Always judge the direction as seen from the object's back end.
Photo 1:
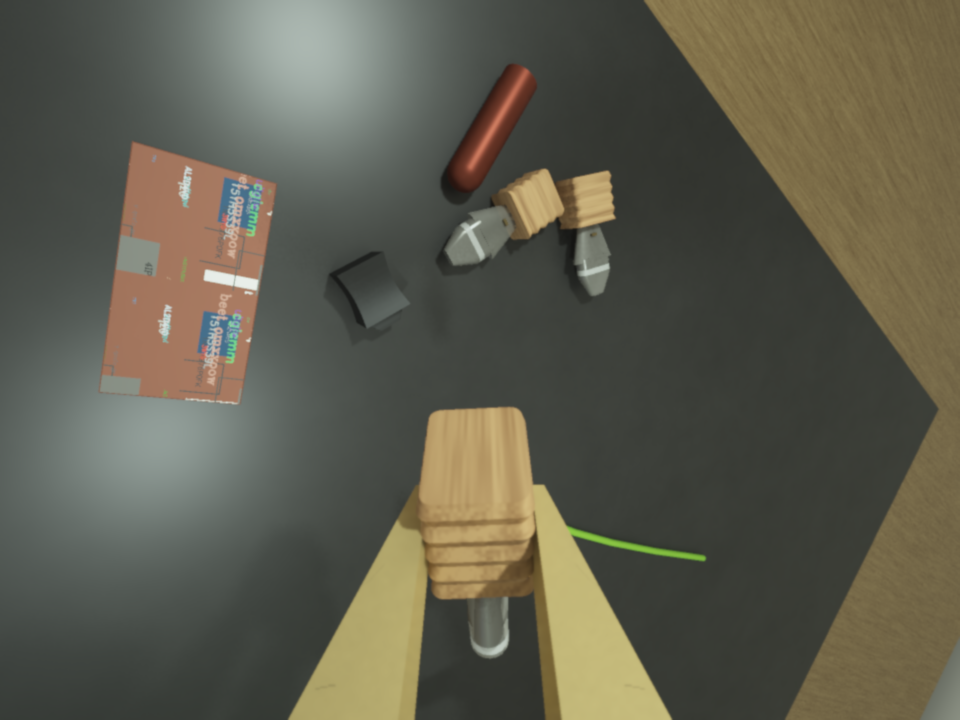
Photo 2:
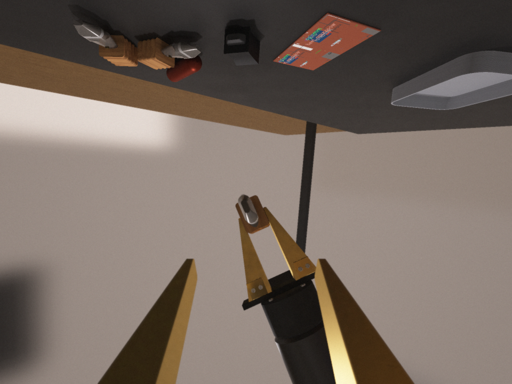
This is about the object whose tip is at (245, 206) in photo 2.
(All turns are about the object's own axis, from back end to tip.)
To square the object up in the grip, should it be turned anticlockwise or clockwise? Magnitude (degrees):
0.0°

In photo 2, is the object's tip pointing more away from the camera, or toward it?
Toward
